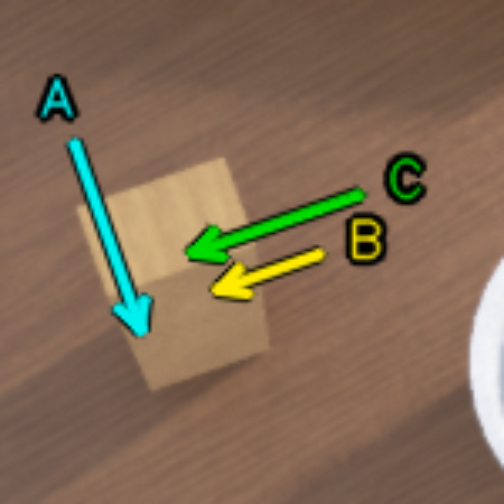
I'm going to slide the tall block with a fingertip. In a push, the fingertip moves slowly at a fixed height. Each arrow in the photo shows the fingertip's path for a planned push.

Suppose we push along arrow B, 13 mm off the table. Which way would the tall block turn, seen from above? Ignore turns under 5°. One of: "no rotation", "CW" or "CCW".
CCW

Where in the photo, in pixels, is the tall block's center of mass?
(183, 286)

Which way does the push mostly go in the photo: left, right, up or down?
left

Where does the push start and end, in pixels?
From (319, 254) to (218, 289)
